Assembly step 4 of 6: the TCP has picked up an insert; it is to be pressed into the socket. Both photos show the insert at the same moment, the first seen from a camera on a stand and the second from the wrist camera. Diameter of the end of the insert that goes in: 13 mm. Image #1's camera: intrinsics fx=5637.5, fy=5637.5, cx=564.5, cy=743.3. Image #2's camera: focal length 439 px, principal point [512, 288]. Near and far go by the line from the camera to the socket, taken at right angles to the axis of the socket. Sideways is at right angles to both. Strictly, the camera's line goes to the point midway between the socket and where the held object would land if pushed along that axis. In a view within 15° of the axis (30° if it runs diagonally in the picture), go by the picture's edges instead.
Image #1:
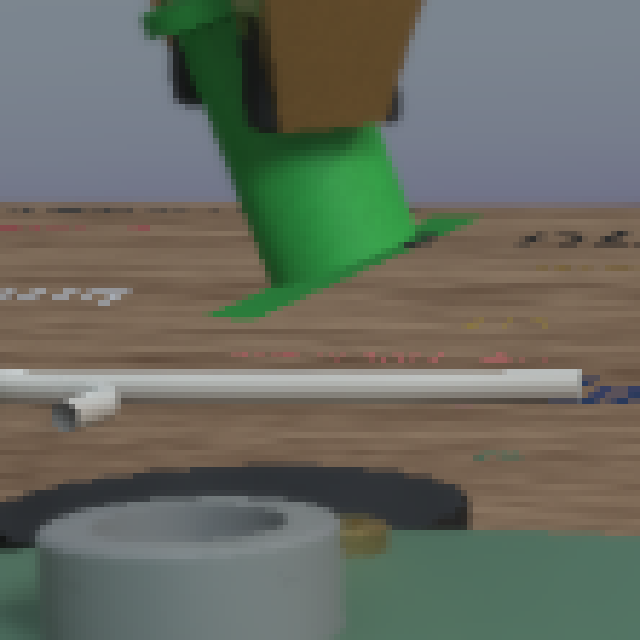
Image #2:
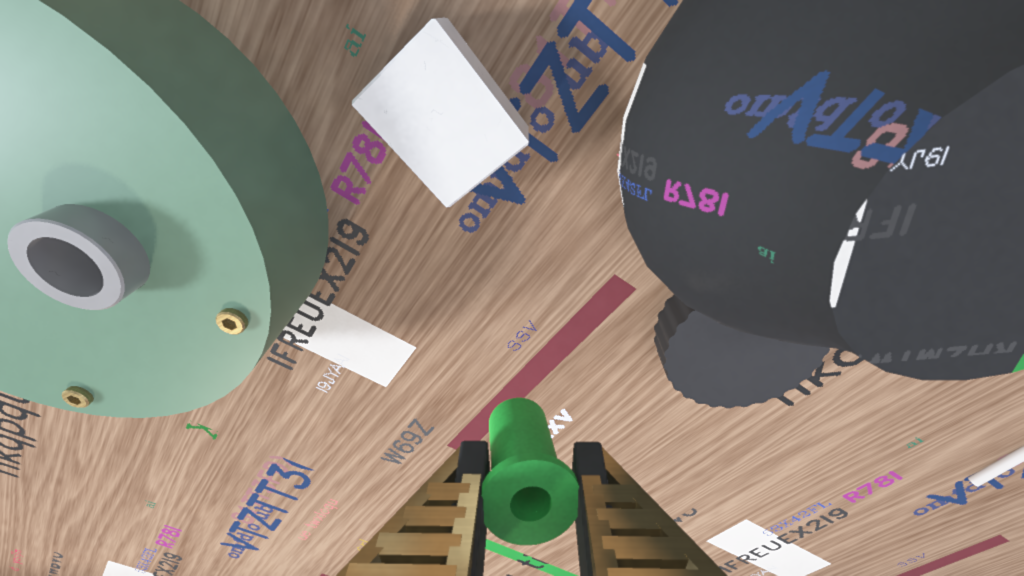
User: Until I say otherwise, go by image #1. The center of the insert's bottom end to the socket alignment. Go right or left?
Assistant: Left
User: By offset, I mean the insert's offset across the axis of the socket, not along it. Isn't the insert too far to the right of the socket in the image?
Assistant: Yes
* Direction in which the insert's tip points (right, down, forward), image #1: [0.34, 0.92, 0.20]
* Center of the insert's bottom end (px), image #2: [517, 423]
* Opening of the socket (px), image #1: [188, 523]
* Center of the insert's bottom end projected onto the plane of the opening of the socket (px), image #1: [346, 309]
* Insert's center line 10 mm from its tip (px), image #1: [301, 145]
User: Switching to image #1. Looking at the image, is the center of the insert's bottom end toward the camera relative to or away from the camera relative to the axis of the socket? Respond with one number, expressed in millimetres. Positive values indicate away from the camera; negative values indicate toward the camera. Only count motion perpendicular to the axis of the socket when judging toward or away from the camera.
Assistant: 94
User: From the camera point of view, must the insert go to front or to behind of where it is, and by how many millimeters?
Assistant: To front, 94 mm
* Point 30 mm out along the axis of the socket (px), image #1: [165, 75]
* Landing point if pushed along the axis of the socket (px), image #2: [518, 408]
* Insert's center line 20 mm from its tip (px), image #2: [527, 485]
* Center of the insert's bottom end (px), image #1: [344, 258]
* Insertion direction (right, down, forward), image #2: [0.03, -0.54, 0.84]
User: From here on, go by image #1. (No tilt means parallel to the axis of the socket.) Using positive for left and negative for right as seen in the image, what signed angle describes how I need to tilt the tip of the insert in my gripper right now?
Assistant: 18.1°
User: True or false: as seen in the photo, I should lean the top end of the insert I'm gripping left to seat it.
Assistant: False
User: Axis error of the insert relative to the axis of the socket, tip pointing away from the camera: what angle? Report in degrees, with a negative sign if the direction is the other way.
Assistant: -1.9
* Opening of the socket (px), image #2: [65, 268]
